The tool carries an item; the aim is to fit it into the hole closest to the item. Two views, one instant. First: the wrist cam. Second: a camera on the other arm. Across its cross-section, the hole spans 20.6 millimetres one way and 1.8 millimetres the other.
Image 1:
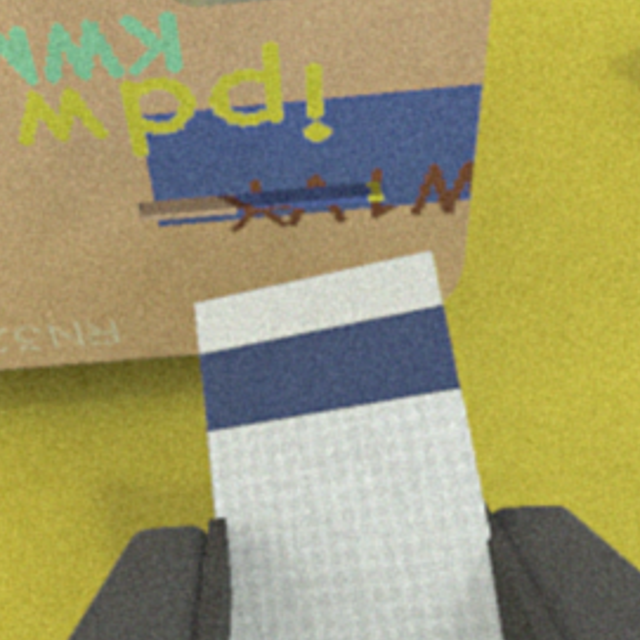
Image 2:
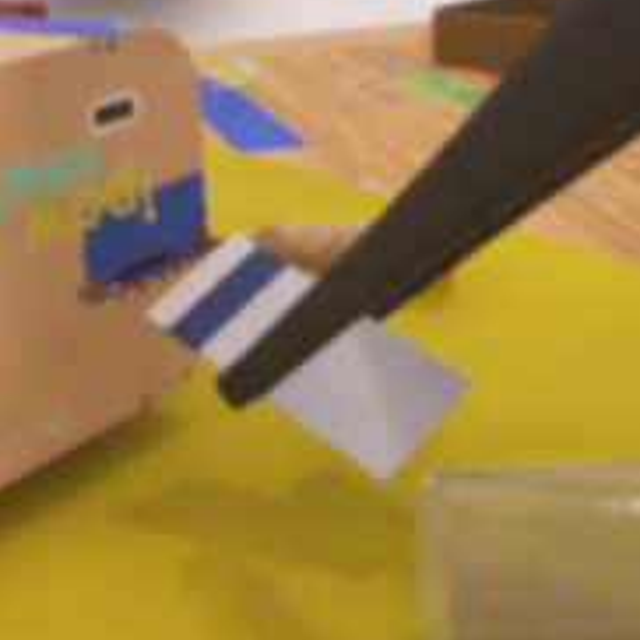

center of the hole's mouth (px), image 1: [260, 201]
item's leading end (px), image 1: [309, 279]
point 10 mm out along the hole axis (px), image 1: [270, 298]
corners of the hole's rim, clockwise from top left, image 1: [138, 205], [382, 183], [382, 197], [141, 219]
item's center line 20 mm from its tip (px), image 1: [350, 560]
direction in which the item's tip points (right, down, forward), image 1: [-0.09, -0.89, 0.45]
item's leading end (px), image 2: [191, 273]
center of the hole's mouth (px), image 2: [130, 274]
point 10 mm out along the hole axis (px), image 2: [181, 287]
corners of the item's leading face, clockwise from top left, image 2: [145, 313], [235, 231], [235, 235], [145, 317]
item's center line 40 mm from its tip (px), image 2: [422, 425]
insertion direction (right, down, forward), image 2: [-0.77, -0.21, 0.61]
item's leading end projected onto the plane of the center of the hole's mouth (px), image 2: [145, 262]
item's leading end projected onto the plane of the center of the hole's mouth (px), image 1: [297, 191]

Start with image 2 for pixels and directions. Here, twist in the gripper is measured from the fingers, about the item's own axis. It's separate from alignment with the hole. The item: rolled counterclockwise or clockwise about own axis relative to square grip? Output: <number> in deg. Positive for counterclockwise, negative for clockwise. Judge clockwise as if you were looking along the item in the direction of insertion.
+21.5

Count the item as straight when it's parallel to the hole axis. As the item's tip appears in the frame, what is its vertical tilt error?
Tip tilted up

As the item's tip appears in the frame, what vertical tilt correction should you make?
Tip tilted down

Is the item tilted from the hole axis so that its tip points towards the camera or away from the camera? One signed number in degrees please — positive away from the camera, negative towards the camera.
-11.5

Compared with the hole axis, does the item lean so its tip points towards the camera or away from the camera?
towards

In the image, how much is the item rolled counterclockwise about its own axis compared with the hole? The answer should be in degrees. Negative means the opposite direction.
+22.1

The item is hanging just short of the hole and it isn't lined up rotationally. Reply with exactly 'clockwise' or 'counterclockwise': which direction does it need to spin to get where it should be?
clockwise

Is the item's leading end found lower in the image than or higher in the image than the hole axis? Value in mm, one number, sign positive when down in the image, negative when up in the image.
-2.2

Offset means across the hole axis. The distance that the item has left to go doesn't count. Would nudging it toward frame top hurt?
Yes

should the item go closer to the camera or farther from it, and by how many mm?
closer to the camera, 2.5 mm

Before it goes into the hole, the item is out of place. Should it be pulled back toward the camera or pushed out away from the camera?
Pulled back

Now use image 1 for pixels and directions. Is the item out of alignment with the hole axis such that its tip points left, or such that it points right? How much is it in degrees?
left, 1.1°
